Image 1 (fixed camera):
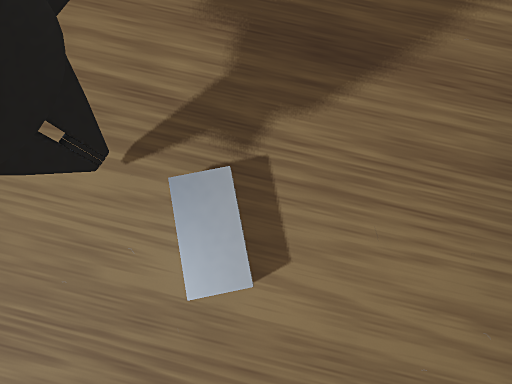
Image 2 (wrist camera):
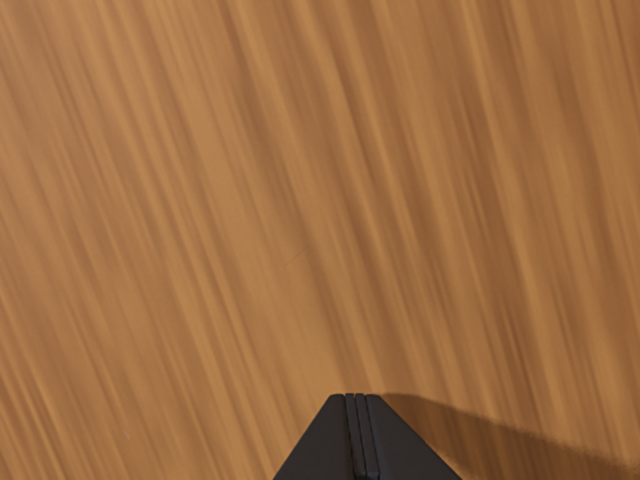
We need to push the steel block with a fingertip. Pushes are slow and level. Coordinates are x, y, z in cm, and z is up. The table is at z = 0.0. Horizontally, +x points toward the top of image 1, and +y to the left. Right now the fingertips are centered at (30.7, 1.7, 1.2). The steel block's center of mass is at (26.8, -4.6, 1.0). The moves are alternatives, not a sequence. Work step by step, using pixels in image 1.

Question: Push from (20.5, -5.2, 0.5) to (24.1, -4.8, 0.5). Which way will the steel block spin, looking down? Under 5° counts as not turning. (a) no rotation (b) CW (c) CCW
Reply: Center of mass: (212, 231)
Path: (222, 352) to (216, 282)
Looking along the push, its line passes 0.1 cm left of the center of mass.
That leaves almost no lever to turn it.
Answer: a

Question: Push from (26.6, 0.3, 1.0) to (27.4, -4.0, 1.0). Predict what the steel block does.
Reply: Center of mass: (212, 231)
Path: (120, 235) to (200, 219)
Looking along the push, its line passes 0.8 cm left of the center of mass.
Pushing on the left turns it clockwise.
Answer: It slides, and turns clockwise by about 25° (seen from above).

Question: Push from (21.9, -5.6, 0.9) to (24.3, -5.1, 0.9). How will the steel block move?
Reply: Center of mass: (212, 231)
Path: (228, 325) to (220, 277)
The line of the push goes through the center of mass.
That leaves almost no lever to turn it.
Answer: It slides along with almost no turn.
